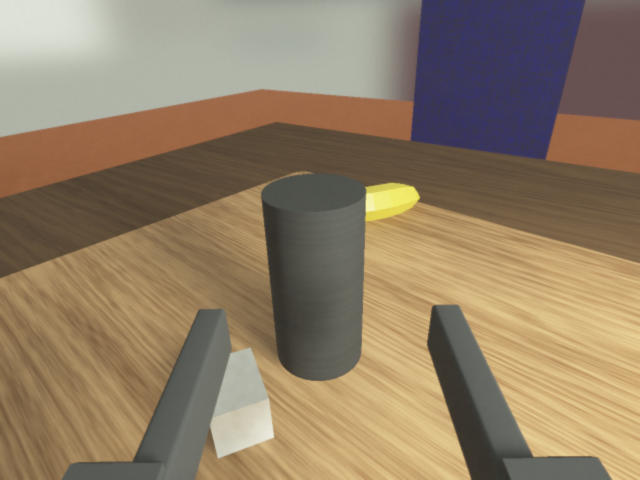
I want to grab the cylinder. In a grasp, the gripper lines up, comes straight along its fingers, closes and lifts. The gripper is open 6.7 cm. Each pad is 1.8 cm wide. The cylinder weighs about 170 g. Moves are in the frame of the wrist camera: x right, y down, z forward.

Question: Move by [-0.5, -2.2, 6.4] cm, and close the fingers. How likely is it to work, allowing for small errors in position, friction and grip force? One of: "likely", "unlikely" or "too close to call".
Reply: likely
